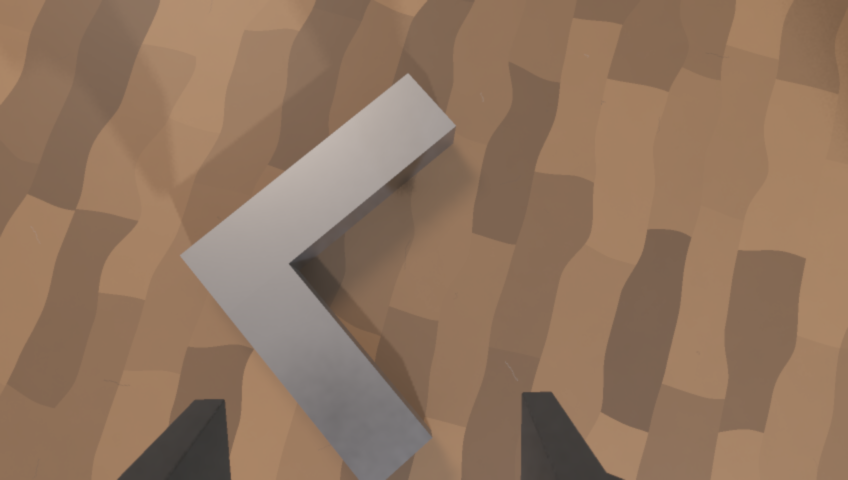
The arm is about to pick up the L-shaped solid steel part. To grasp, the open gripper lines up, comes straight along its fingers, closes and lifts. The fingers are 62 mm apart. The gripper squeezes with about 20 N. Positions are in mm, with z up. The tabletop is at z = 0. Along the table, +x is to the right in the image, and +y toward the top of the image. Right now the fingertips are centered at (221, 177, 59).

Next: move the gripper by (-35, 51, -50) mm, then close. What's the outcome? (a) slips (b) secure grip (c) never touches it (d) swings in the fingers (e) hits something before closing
b

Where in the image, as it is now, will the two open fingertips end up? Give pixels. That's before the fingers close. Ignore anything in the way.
(172, 246) and (374, 242)
